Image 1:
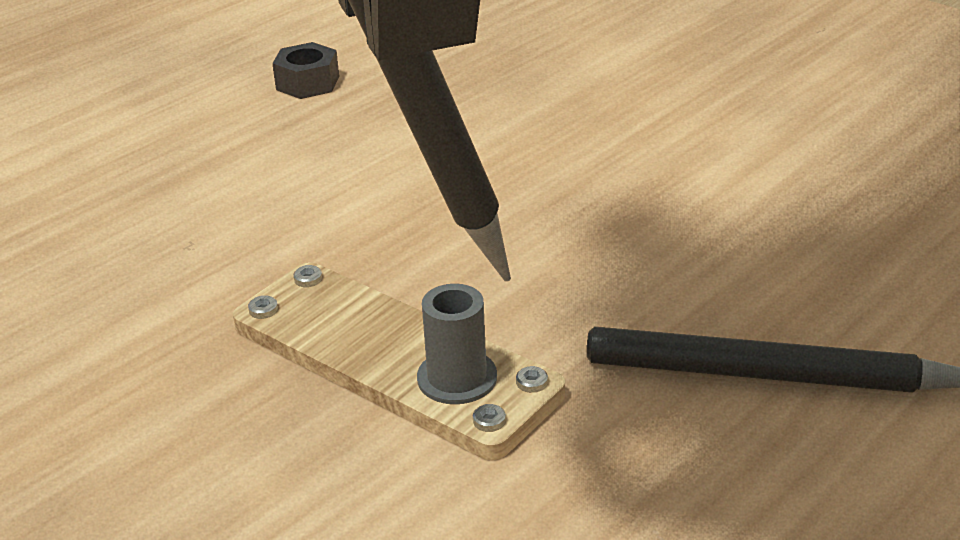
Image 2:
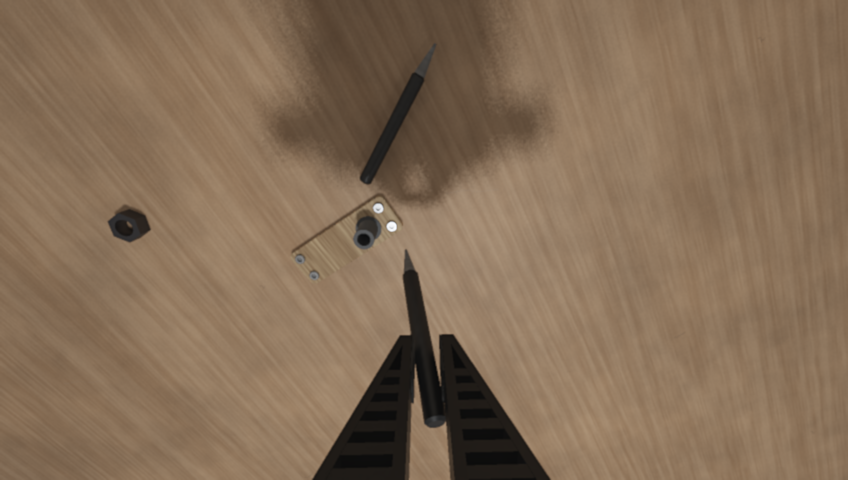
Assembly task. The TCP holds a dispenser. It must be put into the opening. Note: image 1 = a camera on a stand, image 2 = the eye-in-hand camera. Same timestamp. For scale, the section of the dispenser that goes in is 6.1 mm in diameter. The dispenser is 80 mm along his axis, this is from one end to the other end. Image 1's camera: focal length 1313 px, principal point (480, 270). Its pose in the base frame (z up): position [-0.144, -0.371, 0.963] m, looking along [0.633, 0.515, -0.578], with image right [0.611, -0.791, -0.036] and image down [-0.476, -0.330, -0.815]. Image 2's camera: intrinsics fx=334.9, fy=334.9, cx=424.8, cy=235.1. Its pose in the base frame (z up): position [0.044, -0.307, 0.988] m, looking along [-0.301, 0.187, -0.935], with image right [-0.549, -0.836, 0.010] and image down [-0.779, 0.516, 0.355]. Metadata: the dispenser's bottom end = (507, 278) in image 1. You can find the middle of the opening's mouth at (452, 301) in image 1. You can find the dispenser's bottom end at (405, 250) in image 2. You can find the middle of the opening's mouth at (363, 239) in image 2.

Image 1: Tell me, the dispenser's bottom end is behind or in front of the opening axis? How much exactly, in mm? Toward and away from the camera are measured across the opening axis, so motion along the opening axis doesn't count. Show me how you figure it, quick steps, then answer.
Image 1: tip at (507, 278), opening at (452, 301)
Image 2: tip at (405, 250), opening at (363, 239)
Let g be the gap along the axis, d the offset away from image 1's camera, and s the offset to the right in image 1
s ≈ 9.7 mm
In image 1 it looks 3.2 mm out along the axis: 0.8 g + 0.6 d - 0.01 s = 3.2
In image 2 it looks 20.6 mm across the axis (right is positive): -0.99 d - 0.14 s = 20.6
Solving: g = 20.8 mm, d = -22.2 mm
Answer: 22.2 mm in front

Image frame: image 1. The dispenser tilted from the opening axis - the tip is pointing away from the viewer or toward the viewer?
Away
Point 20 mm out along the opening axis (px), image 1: (447, 211)
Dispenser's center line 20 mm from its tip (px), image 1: (470, 199)
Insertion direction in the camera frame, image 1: [0.04, 0.82, 0.58]
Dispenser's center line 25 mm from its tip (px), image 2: (412, 288)
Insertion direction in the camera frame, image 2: [-0.01, -0.35, 0.93]
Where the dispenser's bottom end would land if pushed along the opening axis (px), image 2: (407, 235)
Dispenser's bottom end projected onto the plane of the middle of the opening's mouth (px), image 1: (510, 376)
